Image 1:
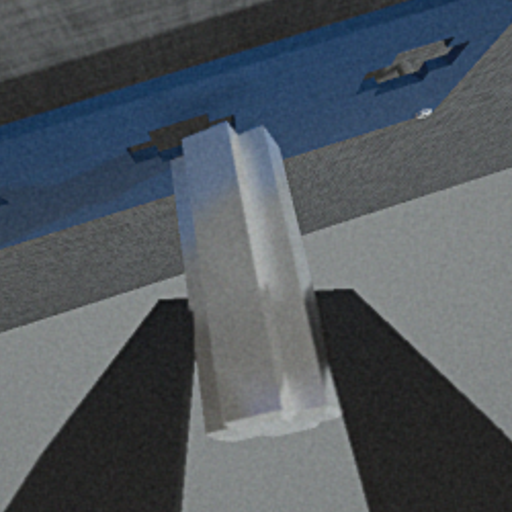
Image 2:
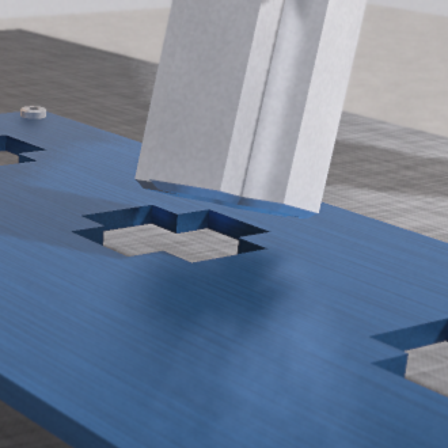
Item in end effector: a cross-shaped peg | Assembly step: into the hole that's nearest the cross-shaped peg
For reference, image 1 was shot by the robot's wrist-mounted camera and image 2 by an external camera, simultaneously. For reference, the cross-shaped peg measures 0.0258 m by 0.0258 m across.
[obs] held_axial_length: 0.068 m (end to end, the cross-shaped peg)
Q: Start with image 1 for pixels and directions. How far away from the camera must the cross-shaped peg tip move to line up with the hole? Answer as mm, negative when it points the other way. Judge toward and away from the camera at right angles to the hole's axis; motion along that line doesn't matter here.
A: 1.9
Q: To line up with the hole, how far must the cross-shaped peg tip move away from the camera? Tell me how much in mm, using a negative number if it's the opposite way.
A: 1.9
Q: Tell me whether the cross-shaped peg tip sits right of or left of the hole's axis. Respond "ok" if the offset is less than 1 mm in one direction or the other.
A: Right
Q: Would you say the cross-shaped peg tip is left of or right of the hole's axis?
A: Right
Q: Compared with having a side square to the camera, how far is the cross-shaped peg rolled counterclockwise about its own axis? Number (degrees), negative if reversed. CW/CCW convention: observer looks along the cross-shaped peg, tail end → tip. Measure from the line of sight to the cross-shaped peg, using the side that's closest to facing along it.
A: 18
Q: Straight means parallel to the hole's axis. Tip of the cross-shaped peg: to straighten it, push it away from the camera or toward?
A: Toward
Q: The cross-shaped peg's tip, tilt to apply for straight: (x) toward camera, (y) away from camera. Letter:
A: x
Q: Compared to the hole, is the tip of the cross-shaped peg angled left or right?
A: Right.
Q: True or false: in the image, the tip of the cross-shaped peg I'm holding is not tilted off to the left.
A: True
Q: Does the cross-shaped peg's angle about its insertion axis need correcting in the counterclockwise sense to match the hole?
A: No.
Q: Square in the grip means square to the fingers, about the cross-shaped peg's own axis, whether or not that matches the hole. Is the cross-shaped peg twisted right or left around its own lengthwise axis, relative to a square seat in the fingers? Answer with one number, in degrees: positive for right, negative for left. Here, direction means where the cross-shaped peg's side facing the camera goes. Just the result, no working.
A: -21
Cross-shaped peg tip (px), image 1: (224, 150)
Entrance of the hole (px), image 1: (183, 139)
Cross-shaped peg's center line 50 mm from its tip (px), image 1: (260, 341)
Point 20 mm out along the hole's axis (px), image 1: (205, 210)
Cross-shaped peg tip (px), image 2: (223, 203)
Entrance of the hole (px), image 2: (170, 231)
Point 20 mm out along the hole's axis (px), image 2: (180, 107)
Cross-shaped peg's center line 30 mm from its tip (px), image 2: (266, 8)
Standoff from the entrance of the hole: 6.7 mm
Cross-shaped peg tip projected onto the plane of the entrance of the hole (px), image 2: (219, 245)
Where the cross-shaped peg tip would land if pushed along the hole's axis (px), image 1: (216, 126)
